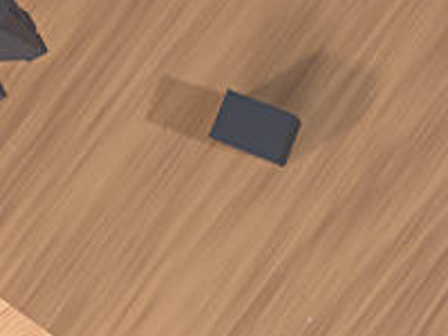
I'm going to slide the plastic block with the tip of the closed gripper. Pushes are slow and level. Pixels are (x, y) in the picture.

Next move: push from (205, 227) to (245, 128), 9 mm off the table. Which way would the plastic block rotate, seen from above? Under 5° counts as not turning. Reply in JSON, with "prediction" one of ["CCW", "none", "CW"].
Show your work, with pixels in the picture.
In the picture, it goes mostly up.
The center of mass is at (257, 129).
The push's line passes left of the center of mass.
Pushing up, left of the center of mass, turns it clockwise.
Answer: {"prediction": "CW"}
